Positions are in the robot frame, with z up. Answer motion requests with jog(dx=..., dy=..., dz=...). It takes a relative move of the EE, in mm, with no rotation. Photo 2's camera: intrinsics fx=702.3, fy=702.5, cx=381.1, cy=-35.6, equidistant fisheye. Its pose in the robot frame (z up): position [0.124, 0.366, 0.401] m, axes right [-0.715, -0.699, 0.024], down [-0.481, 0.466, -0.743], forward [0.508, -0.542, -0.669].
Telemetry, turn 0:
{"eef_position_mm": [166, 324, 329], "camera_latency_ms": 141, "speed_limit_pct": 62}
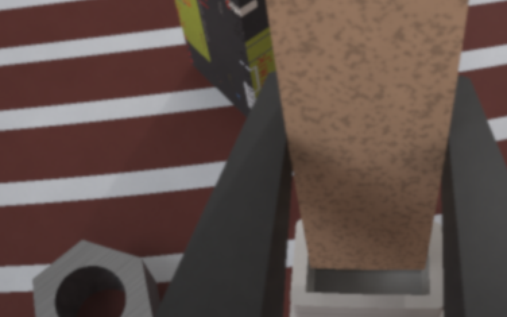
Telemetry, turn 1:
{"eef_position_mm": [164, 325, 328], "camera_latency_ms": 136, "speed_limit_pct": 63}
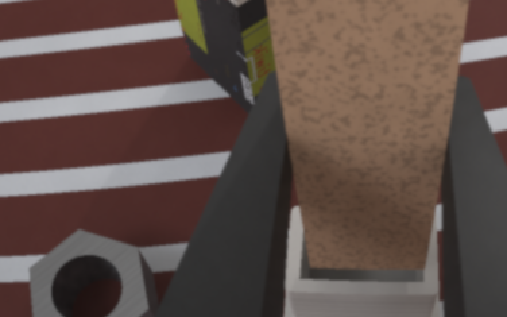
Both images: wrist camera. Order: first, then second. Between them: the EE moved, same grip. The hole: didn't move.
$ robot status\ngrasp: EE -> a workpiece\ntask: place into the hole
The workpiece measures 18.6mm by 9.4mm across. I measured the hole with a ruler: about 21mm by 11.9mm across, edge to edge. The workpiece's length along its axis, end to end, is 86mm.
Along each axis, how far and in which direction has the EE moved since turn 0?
[-2, 1, -1]
